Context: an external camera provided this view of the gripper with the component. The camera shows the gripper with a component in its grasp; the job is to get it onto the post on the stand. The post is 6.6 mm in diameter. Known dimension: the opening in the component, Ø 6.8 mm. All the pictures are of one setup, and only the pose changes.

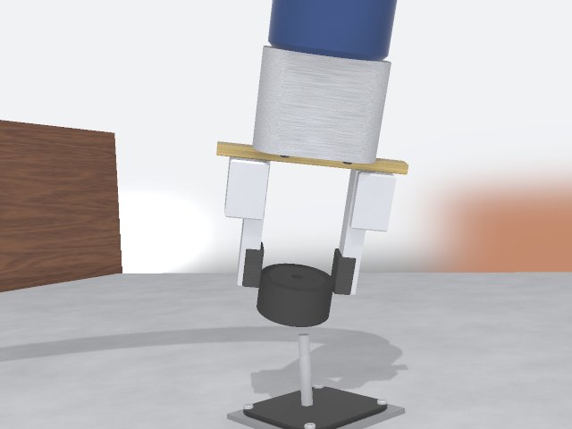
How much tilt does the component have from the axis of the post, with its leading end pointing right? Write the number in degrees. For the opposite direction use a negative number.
-10

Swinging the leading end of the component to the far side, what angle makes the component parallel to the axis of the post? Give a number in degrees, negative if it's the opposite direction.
-16

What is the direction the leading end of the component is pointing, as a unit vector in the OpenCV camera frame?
[-0.12, 0.95, 0.28]

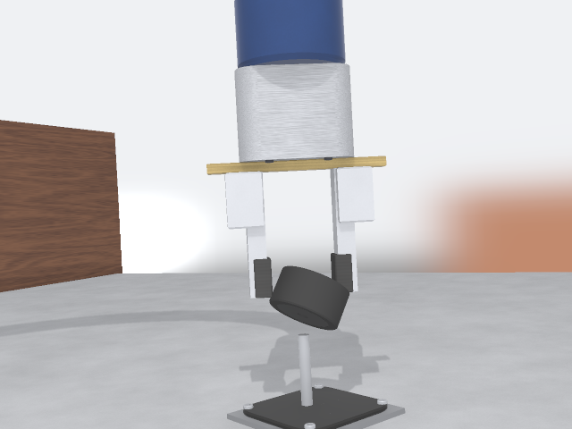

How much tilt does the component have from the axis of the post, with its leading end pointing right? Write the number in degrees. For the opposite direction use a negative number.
-24

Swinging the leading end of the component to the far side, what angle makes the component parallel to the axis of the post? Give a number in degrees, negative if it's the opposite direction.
22

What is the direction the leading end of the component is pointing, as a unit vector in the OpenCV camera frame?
[-0.37, 0.87, -0.32]

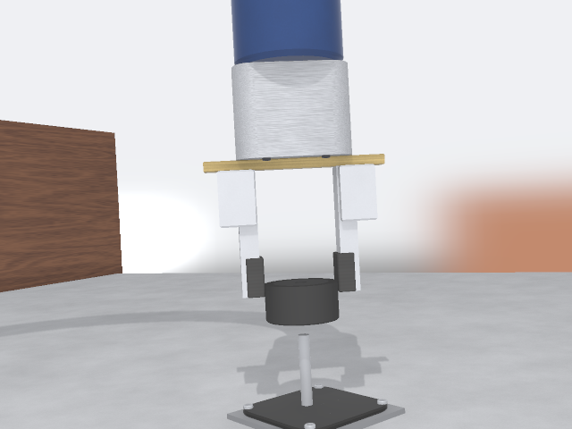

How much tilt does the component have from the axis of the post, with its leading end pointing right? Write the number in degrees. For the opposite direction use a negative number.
0

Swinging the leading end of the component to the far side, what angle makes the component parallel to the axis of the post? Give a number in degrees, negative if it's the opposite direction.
0

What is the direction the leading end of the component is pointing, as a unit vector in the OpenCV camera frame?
[0.05, 1.00, 0.01]

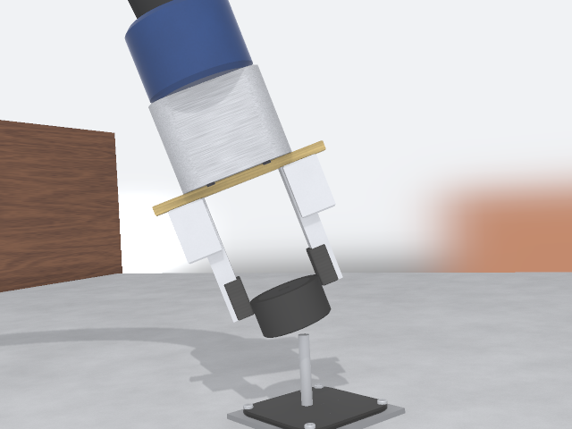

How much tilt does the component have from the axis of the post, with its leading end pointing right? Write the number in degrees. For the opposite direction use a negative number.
19

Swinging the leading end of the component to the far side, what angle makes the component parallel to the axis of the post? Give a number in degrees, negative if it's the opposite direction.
-2

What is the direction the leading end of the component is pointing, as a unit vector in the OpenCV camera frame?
[0.37, 0.93, 0.05]
